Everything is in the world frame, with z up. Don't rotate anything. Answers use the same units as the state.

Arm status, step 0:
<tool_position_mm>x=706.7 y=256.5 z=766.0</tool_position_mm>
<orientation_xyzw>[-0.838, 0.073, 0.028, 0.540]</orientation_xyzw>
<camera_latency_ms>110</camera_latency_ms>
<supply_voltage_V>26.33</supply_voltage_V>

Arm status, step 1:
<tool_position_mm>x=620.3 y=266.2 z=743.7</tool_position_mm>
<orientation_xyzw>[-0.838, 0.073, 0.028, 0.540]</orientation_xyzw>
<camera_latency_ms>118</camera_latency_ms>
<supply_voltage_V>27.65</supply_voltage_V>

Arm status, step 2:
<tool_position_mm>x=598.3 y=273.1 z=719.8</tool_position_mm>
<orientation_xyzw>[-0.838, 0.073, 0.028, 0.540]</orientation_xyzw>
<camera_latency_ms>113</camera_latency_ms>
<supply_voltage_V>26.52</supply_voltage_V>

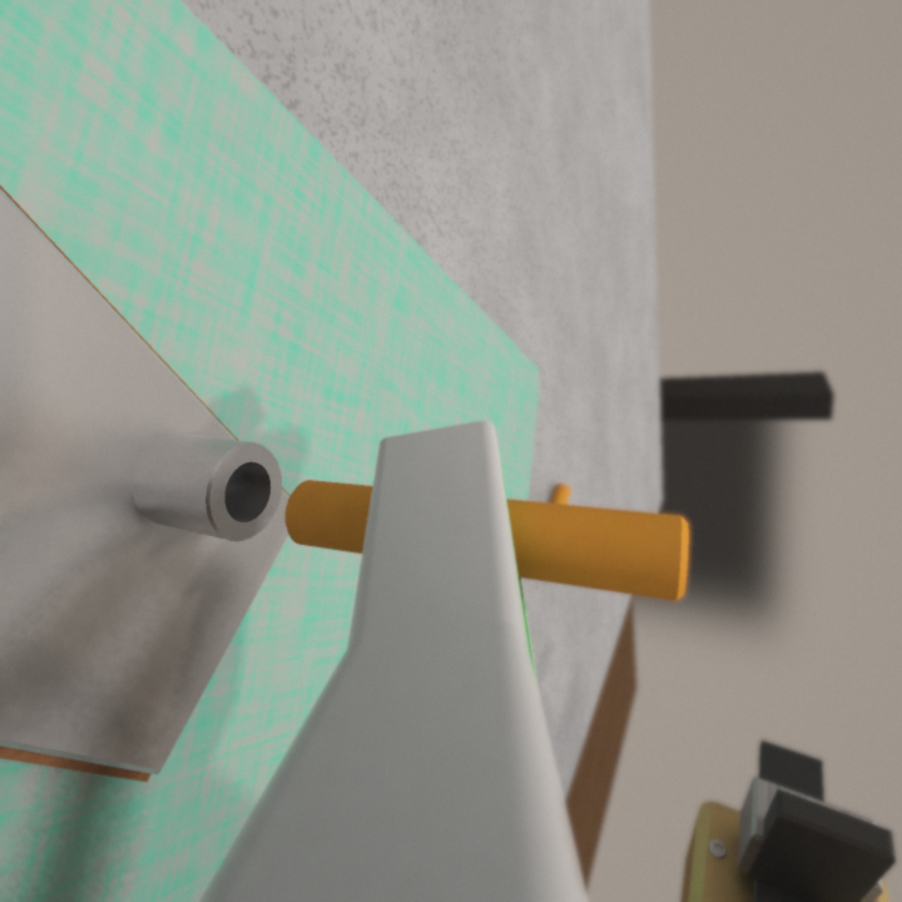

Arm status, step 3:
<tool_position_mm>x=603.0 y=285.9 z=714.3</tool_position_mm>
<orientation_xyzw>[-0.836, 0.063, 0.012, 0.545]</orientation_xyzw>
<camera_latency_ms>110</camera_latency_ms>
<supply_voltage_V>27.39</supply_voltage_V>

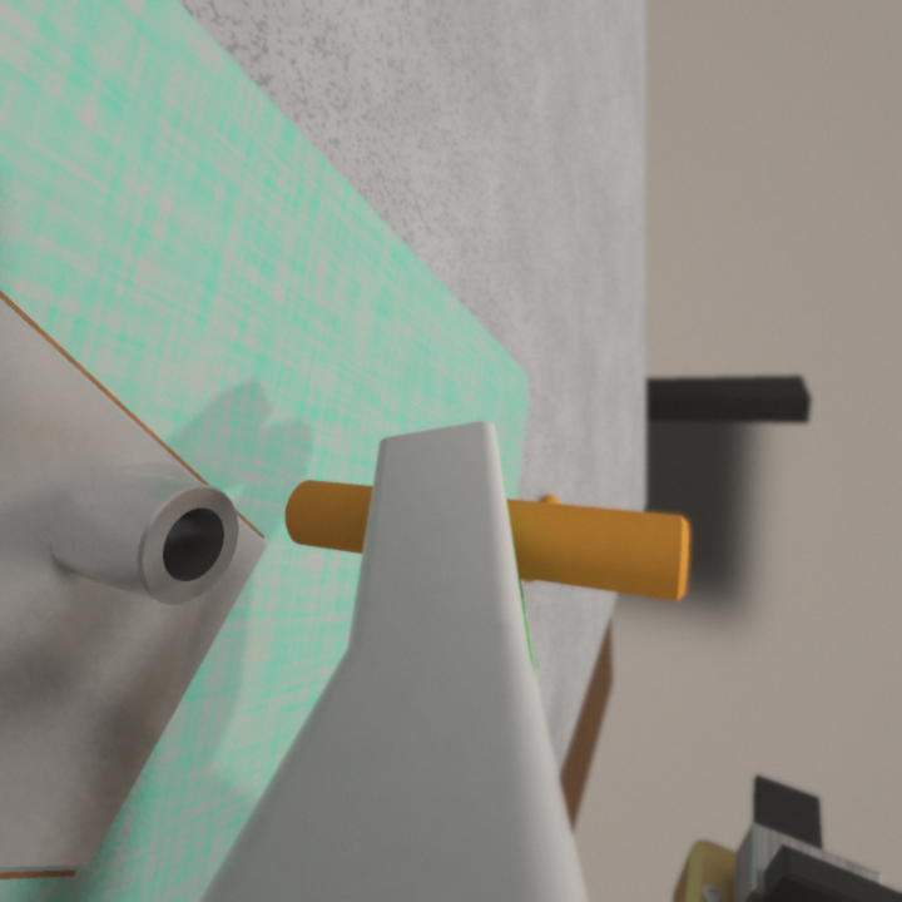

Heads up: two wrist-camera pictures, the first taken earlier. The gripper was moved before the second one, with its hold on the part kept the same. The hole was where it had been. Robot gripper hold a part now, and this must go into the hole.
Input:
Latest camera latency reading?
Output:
110 ms
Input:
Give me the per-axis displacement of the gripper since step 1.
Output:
x=-17.3 y=19.7 z=-29.4
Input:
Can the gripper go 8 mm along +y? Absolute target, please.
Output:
x=603.0 y=293.9 z=714.3
